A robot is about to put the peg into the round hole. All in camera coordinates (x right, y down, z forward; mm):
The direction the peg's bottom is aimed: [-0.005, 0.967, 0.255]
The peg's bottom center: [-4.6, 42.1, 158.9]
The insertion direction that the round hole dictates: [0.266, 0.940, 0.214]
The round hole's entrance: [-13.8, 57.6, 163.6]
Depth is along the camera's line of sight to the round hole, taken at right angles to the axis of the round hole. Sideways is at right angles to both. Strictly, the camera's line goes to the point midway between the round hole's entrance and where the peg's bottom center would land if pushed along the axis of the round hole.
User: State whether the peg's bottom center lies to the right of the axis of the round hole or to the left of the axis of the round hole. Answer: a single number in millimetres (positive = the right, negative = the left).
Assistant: 12.6
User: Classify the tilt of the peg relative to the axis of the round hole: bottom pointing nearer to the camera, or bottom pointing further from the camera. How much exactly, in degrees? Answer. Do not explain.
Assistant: Further, 5°
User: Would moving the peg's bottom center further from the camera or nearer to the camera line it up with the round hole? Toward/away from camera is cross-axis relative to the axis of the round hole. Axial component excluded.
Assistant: Further
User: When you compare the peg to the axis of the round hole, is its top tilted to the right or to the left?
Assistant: Right
